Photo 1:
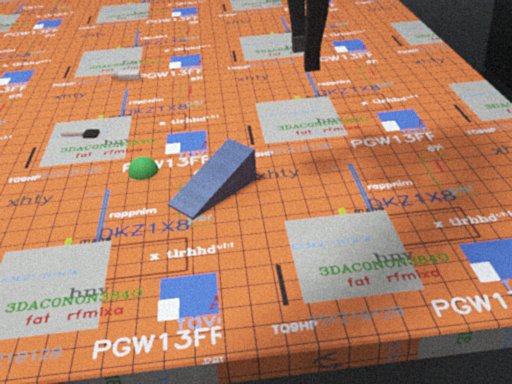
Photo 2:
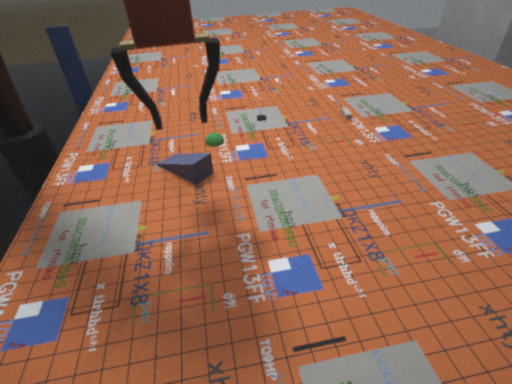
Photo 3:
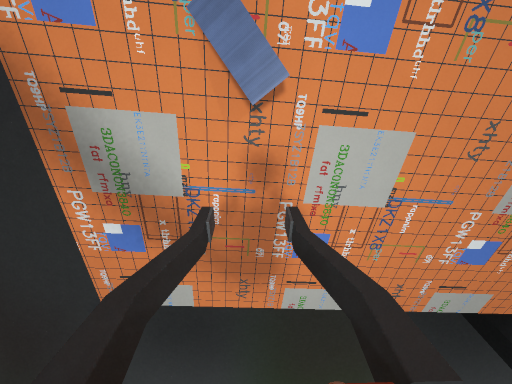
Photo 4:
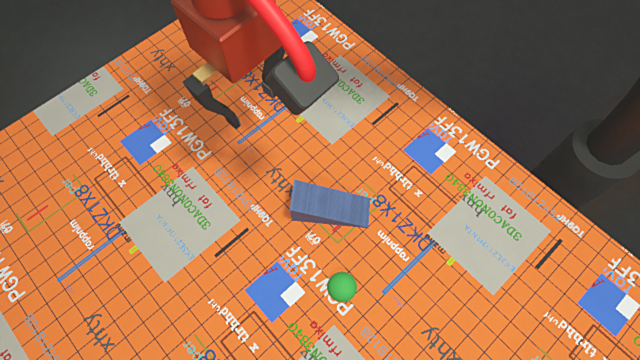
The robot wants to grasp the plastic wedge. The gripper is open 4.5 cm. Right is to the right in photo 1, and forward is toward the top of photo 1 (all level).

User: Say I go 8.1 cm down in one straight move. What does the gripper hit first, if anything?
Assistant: Nothing
